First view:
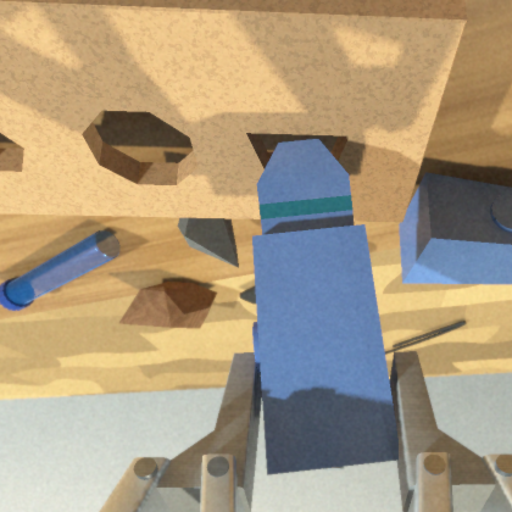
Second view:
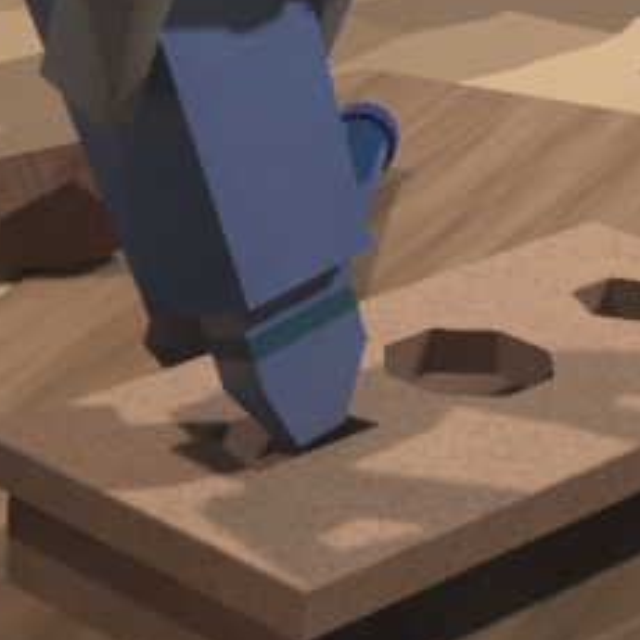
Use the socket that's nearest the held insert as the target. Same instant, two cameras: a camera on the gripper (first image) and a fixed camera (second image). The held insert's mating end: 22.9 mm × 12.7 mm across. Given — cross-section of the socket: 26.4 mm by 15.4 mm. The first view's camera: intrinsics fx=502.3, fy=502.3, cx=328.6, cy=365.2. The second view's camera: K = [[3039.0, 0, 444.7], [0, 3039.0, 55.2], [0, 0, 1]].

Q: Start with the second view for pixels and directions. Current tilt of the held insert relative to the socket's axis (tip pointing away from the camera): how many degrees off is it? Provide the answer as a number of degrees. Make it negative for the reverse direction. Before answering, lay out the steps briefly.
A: If it were straight, the held insert would be seen about 66° from end-on
It's seen about 76° from end-on
Its rear end leans 76 - 66 = 10° farther from the camera, so its tip points closer to the camera
Final answer: -10

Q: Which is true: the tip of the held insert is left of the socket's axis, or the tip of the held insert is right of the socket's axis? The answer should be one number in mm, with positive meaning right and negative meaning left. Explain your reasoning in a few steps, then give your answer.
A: Tip at [309, 435], socket at [284, 432]
Gap along the axis ≈ 1.5 mm
Pushed straight in, it lands at [309, 444]
Its miss has a component of 25.7 px right
Scale that way ≈ 6.61 px/mm
Offset = 25.7 / 6.61 = 3.9 mm
Final answer: 3.9

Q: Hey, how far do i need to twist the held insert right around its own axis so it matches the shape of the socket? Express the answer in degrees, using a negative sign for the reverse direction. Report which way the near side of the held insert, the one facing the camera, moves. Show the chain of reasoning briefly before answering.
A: Across its tip, its midline runs from [287, 448] to [331, 422]
Matched to the socket, that would run from [286, 448] to [332, 422]
So it's rolled about 2° right
Final answer: -2

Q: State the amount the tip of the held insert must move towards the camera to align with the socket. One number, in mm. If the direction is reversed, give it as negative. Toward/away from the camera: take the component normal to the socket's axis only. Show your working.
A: The second view: tip at [309, 435], socket at [284, 432]
The first view: tip at [298, 145], socket at [298, 155]
Let g be the gap along the axis, d the offset away from the second view's camera, and s the offset to the right in the second view
s ≈ 3.9 mm
In the second view it looks -0.4 mm out along the axis: 0.91 g + 0.41 d = -0.4
In the first view it looks 0.1 mm across the axis (right is positive): -0.69 d - 0.72 s = 0.1
Solving: g = 1.5 mm, d = -4.2 mm
Final answer: -4.2

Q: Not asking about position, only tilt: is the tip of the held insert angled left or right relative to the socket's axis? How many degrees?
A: 19 degrees right

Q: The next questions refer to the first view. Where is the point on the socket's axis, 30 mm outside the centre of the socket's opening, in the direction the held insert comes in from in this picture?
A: [297, 253]

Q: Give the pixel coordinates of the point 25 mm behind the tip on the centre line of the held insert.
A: [309, 242]

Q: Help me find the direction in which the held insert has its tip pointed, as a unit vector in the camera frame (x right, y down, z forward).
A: [-0.11, -0.99, -0.04]

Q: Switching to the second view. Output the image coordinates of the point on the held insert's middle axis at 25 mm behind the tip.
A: [260, 279]

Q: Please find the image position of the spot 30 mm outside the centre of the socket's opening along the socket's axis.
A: [290, 247]

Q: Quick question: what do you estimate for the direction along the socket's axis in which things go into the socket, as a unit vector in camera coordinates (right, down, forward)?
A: [-0.05, 0.95, 0.30]

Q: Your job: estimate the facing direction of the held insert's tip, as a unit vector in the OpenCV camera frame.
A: [0.29, 0.95, 0.14]

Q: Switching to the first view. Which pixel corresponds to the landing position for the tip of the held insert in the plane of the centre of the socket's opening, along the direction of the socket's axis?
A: [299, 140]

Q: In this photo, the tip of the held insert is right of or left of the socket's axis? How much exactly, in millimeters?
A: 0.1 mm right

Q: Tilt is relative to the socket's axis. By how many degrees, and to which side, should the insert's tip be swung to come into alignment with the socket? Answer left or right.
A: 7 degrees, right

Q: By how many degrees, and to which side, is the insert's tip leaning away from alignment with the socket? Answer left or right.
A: 7 degrees, left
